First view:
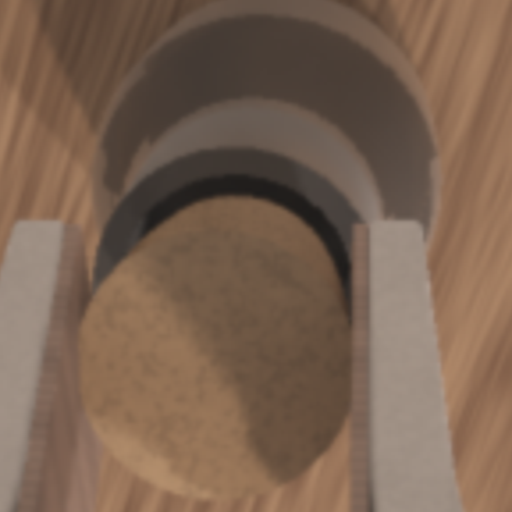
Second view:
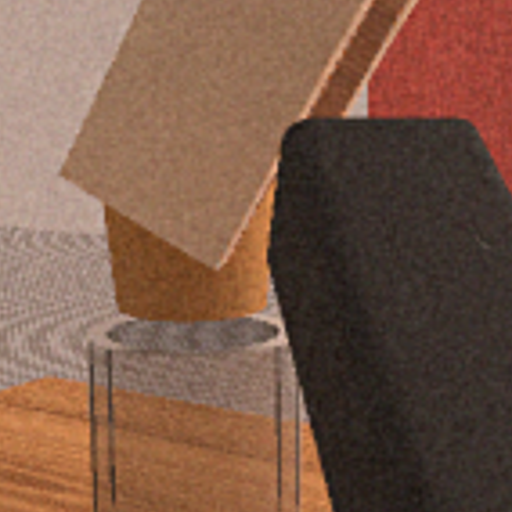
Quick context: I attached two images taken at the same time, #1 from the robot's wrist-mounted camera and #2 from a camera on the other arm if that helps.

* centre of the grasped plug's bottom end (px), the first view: (236, 297)
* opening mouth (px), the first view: (236, 290)
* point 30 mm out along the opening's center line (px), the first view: (211, 380)
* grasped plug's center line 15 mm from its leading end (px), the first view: (224, 339)
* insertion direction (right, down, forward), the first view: [0.00, -0.27, 0.96]
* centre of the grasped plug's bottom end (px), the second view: (191, 306)
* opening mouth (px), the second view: (192, 331)
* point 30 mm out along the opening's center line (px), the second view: (187, 104)
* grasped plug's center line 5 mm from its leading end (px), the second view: (190, 269)
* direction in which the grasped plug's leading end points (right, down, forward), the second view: [0.05, 0.98, 0.17]
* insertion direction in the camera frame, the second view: [0.04, 0.98, 0.18]
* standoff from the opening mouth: 3.4 mm
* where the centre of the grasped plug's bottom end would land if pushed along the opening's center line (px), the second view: (191, 331)
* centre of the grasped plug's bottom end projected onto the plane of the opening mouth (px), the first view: (238, 289)
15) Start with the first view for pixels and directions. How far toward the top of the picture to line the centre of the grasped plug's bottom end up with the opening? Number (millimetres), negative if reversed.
-0.1
